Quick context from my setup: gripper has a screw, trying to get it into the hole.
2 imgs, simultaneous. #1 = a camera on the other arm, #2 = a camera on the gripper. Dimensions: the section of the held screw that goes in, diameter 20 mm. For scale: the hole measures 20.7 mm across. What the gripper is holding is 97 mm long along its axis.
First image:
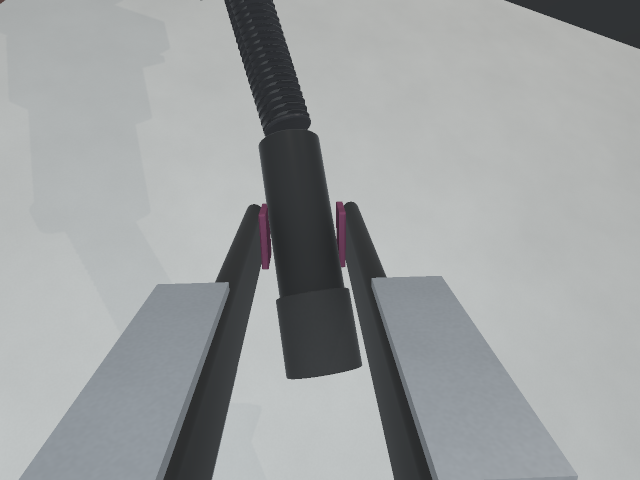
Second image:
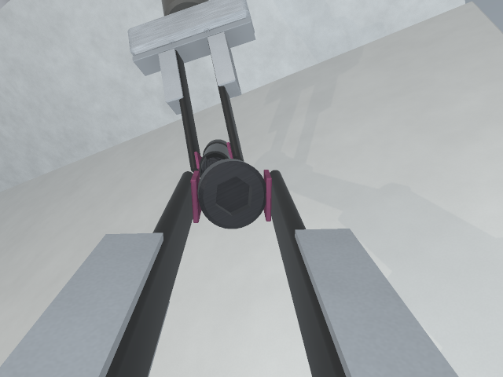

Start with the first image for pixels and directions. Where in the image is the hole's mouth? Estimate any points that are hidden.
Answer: (288, 142)
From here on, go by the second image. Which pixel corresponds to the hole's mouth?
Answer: (215, 167)
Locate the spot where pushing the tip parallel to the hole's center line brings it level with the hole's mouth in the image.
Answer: (215, 169)
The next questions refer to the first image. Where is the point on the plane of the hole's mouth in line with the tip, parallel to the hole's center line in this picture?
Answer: (290, 144)
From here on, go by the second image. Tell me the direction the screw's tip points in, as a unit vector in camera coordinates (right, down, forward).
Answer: [-0.19, -0.17, 0.97]
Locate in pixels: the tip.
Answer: (214, 170)
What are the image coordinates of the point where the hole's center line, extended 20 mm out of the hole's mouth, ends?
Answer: (214, 172)
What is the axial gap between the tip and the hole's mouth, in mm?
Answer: 6
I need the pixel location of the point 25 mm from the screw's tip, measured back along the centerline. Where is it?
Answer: (218, 175)
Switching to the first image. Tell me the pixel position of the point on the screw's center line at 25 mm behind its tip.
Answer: (271, 74)
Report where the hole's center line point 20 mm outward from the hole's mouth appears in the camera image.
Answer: (281, 96)
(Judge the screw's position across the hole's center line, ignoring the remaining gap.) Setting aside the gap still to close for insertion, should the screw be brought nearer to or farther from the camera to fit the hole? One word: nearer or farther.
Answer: nearer
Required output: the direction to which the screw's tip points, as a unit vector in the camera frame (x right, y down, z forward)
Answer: [0.29, 0.94, -0.18]
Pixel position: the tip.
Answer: (288, 129)
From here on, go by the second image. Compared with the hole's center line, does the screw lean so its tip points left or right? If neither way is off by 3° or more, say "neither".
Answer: left
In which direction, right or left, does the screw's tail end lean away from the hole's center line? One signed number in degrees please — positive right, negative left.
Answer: 7
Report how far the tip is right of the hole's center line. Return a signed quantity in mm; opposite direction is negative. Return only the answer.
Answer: 0
